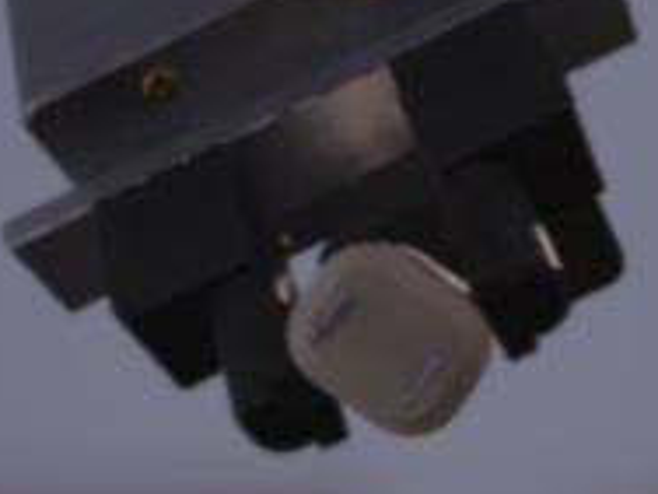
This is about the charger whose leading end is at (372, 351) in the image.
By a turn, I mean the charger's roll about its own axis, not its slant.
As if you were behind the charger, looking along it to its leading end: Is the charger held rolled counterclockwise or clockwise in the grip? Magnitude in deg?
30° clockwise

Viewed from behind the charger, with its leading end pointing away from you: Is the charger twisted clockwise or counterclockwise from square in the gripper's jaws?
clockwise
